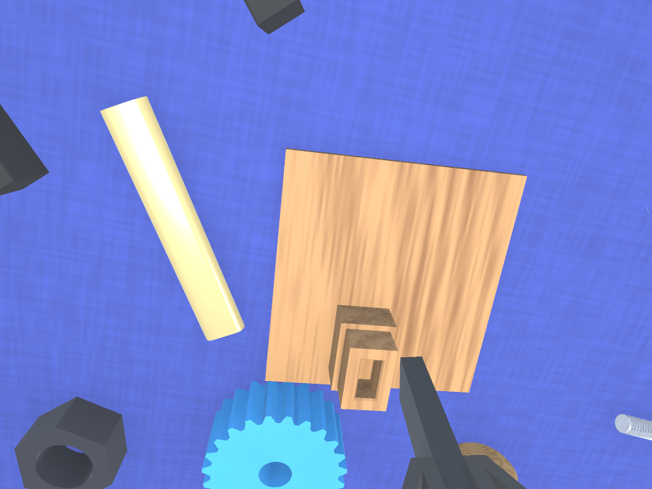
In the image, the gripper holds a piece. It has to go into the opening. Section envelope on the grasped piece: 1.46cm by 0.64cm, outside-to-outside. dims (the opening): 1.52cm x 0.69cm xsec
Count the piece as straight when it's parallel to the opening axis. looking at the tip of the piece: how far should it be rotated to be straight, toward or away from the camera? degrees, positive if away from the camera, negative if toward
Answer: -2.5°
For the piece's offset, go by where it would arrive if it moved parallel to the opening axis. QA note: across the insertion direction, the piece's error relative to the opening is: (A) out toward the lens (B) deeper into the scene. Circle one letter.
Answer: A
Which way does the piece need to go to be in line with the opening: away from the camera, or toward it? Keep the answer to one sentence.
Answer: It needs to go away from the camera.
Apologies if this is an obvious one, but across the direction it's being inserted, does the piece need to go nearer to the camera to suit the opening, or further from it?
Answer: further
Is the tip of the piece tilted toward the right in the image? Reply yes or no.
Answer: yes
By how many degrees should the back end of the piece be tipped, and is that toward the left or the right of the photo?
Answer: 2.2°, toward the right.
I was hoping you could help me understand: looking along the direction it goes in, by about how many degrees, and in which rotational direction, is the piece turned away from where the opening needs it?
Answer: 8.6° counterclockwise
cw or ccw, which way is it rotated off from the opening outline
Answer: ccw
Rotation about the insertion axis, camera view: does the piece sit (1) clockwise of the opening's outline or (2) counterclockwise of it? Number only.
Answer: 2
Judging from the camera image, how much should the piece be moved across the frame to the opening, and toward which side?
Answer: 12.8 mm toward the left
